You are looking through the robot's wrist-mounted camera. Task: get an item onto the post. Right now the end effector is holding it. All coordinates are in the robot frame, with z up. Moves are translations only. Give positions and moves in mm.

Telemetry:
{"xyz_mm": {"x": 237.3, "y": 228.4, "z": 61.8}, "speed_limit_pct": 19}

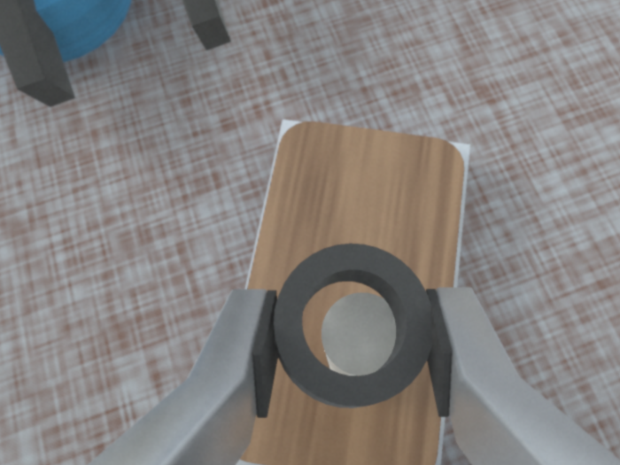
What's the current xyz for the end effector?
{"x": 237.3, "y": 228.4, "z": 61.8}

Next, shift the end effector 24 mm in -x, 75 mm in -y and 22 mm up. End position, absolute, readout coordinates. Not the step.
{"x": 213.3, "y": 153.4, "z": 83.8}
